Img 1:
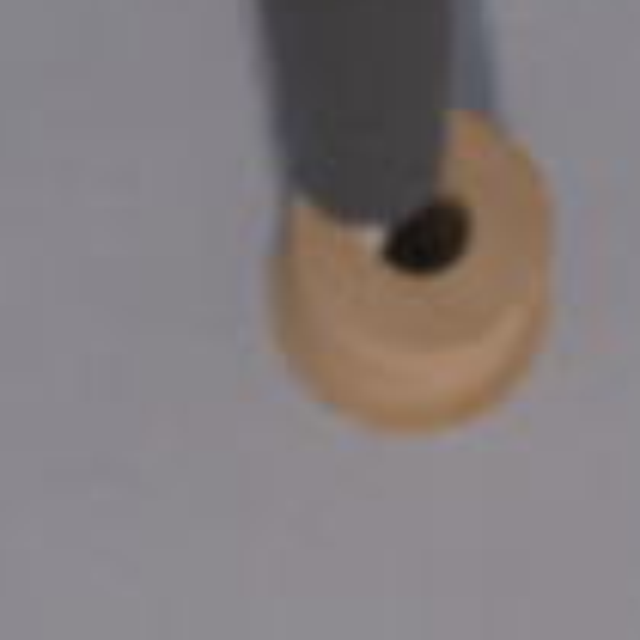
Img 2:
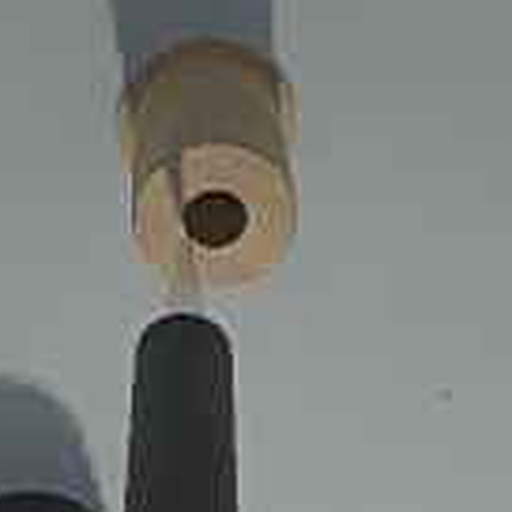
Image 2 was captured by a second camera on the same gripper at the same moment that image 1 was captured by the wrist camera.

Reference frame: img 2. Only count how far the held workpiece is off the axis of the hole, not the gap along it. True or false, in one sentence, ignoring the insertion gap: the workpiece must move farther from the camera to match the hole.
False, it must not move farther from the camera.

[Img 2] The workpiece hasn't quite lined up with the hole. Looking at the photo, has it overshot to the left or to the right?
It has overshot to the left.

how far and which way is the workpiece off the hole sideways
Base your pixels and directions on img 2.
3.6 mm left

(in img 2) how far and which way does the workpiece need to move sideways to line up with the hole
3.6 mm right

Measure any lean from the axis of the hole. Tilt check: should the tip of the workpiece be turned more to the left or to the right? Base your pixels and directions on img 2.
left
